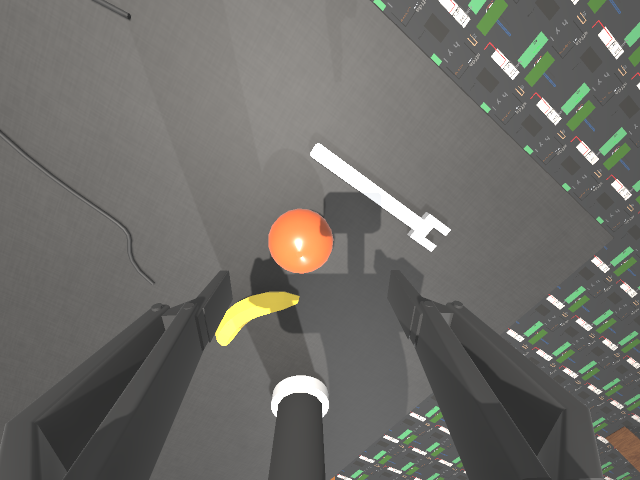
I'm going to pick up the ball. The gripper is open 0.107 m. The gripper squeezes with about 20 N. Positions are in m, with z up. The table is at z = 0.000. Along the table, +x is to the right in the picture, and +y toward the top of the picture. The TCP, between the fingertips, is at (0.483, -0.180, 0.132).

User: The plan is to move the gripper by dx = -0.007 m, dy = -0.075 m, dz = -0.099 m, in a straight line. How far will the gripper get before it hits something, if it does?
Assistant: All the way

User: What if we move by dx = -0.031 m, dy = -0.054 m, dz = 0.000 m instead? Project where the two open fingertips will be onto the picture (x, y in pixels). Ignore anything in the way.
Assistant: (199, 348) and (341, 346)

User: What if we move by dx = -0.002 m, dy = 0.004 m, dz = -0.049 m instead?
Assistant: (245, 250) and (369, 250)

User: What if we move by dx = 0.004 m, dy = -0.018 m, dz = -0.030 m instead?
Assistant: (250, 285) and (380, 284)

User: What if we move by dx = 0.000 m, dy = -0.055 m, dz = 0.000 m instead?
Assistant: (241, 348) and (381, 345)

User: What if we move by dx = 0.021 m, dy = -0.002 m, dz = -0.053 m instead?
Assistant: (274, 254) and (394, 254)

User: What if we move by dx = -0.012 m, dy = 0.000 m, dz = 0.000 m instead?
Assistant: (212, 285) and (371, 284)

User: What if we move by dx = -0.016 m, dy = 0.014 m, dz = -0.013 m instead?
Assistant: (210, 258) and (362, 258)

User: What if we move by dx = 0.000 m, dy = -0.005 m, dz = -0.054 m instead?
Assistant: (250, 257) and (370, 257)
